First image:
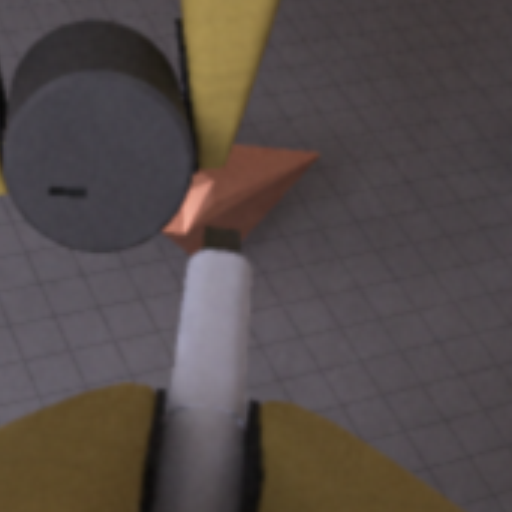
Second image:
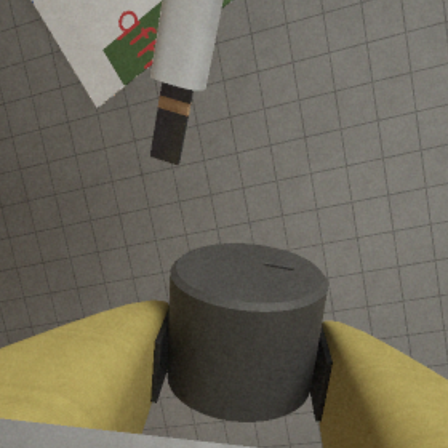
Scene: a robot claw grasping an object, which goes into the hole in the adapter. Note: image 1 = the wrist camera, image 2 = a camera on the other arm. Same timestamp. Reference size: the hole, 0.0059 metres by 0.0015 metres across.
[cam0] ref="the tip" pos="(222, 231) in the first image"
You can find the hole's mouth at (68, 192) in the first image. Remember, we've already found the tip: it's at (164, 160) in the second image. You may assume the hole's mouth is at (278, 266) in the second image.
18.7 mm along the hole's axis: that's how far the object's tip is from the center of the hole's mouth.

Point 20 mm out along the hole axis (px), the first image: (68, 251)
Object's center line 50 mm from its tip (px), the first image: (203, 441)
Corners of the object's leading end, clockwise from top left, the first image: (205, 225), (241, 230), (240, 237), (204, 232)
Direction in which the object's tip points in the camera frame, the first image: [0.08, -0.67, 0.74]
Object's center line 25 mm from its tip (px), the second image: (190, 12)
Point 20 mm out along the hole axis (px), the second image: (290, 166)
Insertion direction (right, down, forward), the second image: [-0.08, 0.87, 0.49]
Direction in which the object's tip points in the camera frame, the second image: [-0.24, 0.85, 0.47]
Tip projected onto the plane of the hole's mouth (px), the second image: (163, 253)
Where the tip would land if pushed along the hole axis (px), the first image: (210, 178)
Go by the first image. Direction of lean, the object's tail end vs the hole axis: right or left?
Left
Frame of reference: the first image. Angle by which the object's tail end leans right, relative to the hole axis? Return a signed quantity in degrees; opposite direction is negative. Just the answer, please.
-9
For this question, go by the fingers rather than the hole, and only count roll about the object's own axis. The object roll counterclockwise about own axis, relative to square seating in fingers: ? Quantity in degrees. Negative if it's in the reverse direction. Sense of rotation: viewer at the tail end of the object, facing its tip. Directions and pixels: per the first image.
0
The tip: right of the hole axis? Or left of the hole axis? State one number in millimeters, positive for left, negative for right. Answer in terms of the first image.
-24
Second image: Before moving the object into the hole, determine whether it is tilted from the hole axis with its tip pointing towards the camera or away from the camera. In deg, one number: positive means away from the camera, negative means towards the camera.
0
